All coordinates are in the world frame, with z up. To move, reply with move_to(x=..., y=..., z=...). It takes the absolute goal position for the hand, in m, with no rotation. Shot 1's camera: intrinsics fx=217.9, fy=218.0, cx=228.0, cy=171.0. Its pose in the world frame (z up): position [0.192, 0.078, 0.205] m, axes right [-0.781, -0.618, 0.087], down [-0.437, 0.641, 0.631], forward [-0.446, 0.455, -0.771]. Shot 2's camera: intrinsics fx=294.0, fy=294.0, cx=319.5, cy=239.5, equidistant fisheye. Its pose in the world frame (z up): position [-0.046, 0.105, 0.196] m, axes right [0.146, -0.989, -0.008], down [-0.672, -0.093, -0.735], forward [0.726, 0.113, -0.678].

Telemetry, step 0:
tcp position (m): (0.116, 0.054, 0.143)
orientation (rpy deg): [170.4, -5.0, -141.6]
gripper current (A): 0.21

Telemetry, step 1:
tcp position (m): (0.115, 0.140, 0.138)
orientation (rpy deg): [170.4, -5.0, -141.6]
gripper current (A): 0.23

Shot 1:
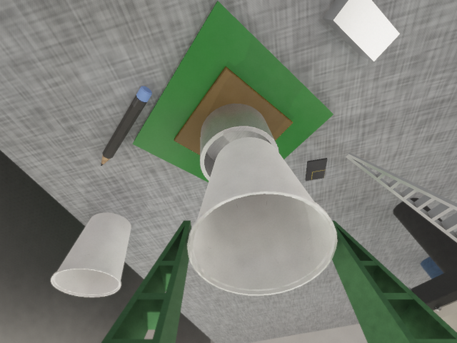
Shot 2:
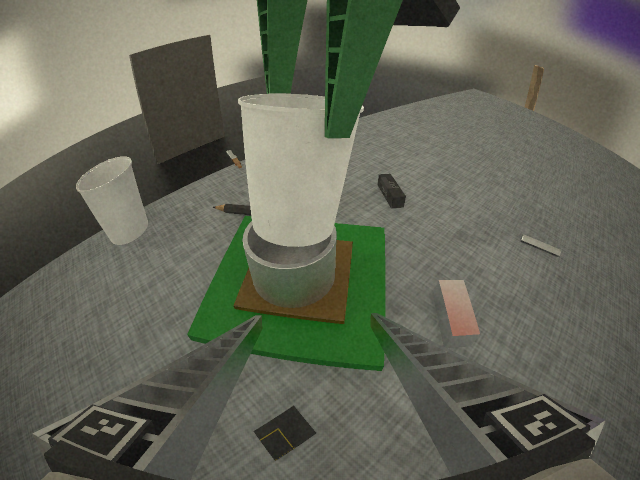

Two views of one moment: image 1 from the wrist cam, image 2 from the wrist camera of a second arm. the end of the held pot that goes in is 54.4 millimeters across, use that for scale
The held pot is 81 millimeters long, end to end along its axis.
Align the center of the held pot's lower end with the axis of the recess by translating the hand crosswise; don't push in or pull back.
move_to(x=0.118, y=0.144, z=0.138)

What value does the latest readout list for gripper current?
0.23 A
